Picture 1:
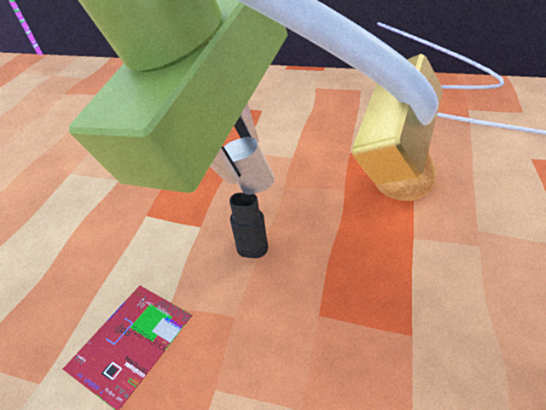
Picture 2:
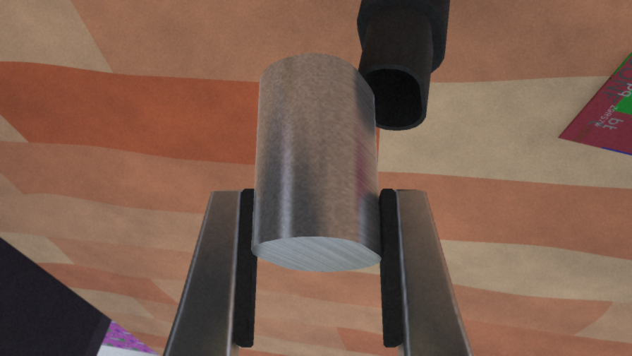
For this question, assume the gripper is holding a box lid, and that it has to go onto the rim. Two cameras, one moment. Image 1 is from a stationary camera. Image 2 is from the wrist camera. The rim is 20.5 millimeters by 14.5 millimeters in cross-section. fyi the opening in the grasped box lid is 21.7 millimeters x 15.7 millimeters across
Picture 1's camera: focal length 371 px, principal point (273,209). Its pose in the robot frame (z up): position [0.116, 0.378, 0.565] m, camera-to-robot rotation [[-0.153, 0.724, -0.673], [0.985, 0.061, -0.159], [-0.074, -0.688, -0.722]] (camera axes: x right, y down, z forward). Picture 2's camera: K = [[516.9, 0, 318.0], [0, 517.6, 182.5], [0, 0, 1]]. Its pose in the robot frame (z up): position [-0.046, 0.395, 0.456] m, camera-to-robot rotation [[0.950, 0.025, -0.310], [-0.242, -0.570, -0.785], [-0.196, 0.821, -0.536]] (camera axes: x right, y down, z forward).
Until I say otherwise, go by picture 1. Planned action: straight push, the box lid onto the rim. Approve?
No. Swing the box lid's rear end 16° to the right and 4° further from the camera, pivoting on its leading end. Twist it 11° clockwise, as seen from its rear end. Shift the box lid 12.2 mm to the left and 10.2 mm nearer to the camera. Then slide it straight on.
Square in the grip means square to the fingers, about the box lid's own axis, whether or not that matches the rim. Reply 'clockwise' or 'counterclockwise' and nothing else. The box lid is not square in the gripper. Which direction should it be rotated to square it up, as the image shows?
clockwise
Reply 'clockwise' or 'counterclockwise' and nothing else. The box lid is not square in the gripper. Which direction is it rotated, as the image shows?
counterclockwise
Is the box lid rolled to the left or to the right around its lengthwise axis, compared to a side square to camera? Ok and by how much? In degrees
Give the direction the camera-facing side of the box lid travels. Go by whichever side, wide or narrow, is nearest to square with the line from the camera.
19° left
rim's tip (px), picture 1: (243,199)
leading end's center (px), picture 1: (257,182)
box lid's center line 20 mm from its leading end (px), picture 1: (247,164)
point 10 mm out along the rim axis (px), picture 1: (241,189)
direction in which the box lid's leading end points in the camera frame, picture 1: [0.33, 0.58, 0.75]
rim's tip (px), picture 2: (391,99)
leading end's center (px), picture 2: (318,90)
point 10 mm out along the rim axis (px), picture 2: (385,135)
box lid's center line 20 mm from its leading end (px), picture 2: (318,180)
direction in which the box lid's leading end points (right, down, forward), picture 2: [0.00, -0.93, 0.37]
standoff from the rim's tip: 5.0 mm
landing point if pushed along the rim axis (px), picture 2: (323,73)
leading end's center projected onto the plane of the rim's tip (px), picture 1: (258,187)
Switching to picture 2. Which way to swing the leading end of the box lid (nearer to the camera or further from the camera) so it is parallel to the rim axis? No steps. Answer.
further
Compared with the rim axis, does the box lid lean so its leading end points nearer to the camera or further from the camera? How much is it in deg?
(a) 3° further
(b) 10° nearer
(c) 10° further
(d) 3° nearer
b
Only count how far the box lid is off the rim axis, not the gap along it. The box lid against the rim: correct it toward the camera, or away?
away
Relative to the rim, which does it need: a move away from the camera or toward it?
away
